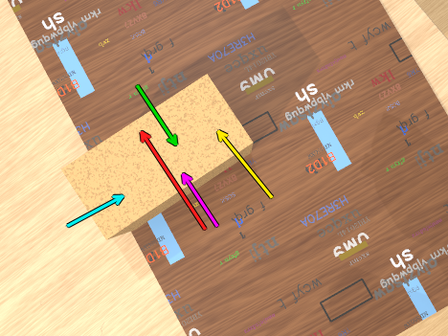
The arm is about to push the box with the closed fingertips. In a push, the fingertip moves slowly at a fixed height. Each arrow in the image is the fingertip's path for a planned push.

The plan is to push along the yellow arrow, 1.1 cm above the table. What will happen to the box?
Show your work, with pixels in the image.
The push goes from (271, 196) to (218, 131).
In the image, it goes mostly up.
The center of mass is at (167, 160). Projected to the push's height, it's at (172, 162).
The push's line passes right of the center of mass.
Pushing up, right of the center of mass, turns it counterclockwise.
Answer: It slides, and turns counterclockwise by about 35° (seen from above).
